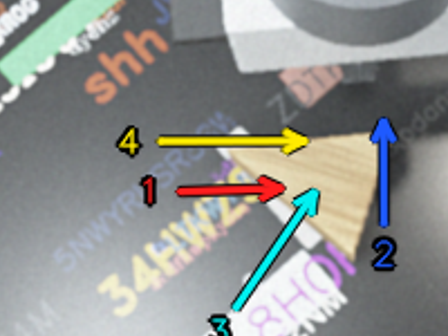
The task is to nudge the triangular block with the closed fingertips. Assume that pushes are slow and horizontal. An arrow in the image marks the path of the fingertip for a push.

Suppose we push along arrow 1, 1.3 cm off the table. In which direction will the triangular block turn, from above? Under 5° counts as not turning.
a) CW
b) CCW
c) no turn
a
